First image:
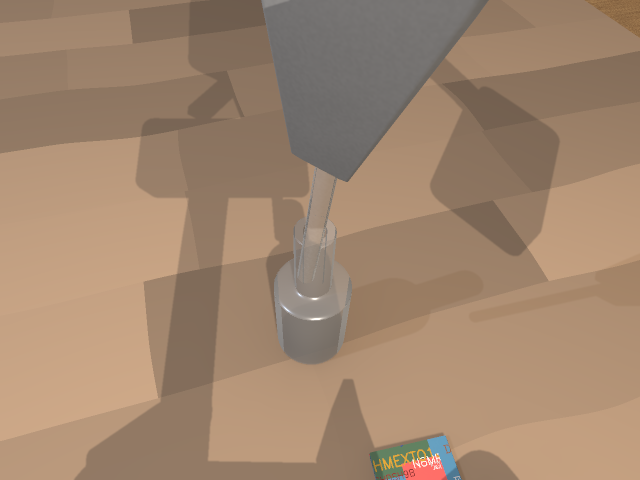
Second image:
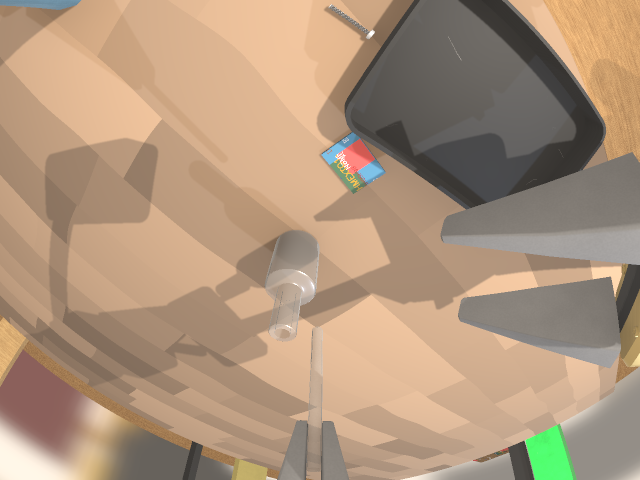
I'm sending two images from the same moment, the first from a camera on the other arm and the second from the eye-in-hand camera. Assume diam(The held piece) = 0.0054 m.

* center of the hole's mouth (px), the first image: (315, 230)
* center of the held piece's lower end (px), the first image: (305, 275)
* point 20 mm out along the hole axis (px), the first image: (316, 188)
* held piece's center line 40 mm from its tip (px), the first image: (322, 193)
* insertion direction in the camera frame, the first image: [-0.03, 0.62, 0.78]
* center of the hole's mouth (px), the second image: (282, 333)
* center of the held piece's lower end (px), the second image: (317, 330)
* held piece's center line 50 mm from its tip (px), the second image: (315, 418)
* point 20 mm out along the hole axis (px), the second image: (276, 365)
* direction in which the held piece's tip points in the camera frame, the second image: [0.01, -0.47, 0.88]
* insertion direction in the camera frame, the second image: [0.05, -0.57, 0.82]
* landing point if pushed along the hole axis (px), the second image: (317, 328)
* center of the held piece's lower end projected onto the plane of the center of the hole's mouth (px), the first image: (305, 278)

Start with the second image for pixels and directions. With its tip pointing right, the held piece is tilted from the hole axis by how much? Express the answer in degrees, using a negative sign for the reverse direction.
-1

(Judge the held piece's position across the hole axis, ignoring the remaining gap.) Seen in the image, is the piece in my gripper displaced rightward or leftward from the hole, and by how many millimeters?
Rightward, 17.5 mm

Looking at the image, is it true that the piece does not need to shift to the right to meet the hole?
Yes

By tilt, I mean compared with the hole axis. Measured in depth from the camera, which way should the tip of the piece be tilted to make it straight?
Toward the camera

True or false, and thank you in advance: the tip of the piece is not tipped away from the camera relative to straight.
False

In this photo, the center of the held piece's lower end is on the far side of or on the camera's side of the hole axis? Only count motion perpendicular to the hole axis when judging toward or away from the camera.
camera's side

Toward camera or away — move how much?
8.2 mm away from the camera.

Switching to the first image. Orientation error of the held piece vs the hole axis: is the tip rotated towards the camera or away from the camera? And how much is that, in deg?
away, 5°

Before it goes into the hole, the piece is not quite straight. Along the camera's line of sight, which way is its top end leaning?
Toward the camera
